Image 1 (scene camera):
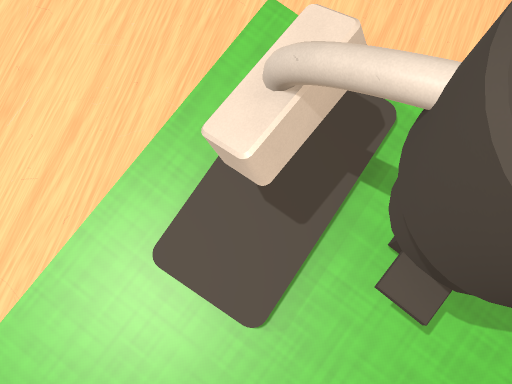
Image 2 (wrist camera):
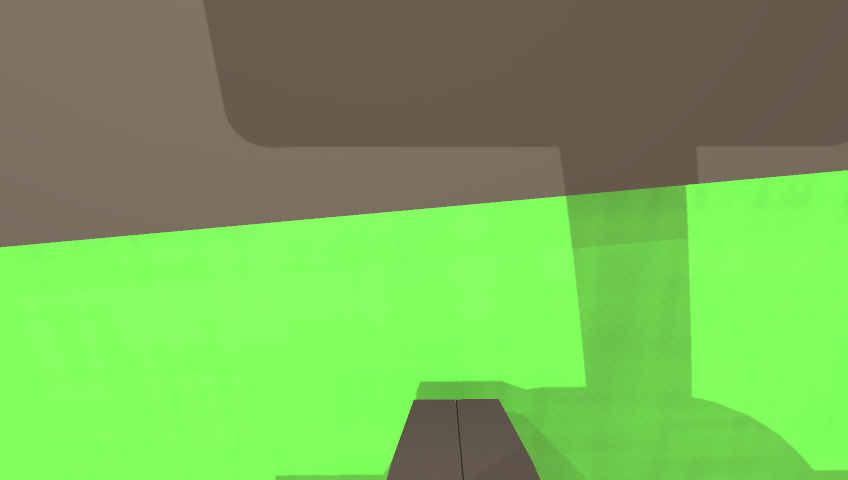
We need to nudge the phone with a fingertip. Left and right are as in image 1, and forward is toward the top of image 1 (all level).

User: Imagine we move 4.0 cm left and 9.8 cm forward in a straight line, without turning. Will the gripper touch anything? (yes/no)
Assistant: yes
